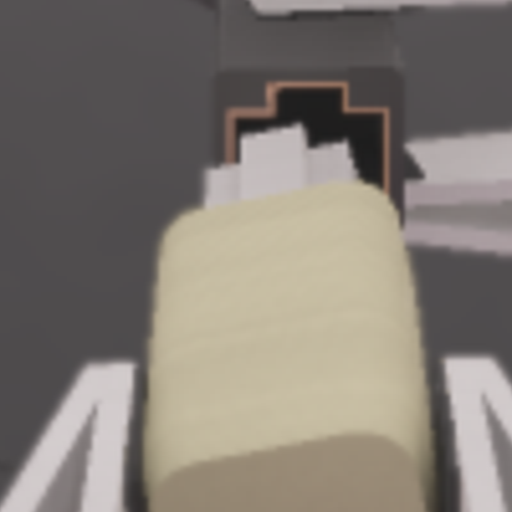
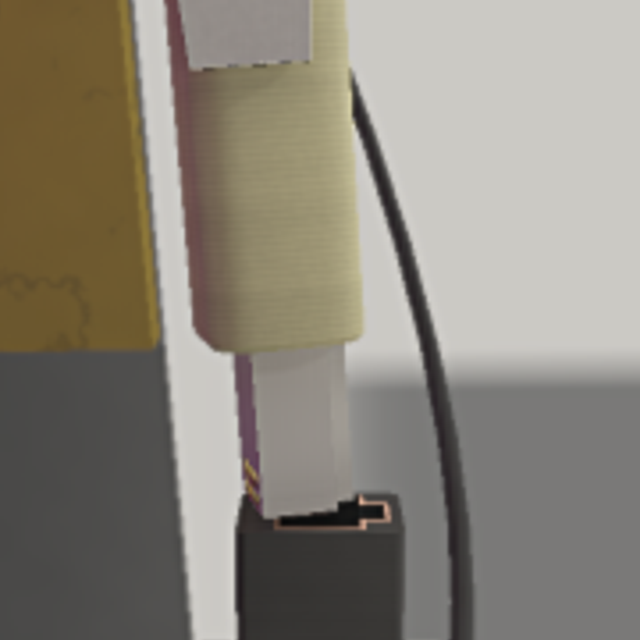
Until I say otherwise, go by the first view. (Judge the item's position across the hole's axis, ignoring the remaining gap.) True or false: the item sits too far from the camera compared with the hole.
True

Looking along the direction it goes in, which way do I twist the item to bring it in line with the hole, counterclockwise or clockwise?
Twist it 11° clockwise.

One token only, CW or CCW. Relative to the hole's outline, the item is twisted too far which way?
CCW

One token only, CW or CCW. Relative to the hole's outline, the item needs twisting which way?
CW

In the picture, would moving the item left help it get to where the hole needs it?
No

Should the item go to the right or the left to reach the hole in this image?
The right

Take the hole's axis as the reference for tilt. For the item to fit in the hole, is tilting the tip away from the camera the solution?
Yes
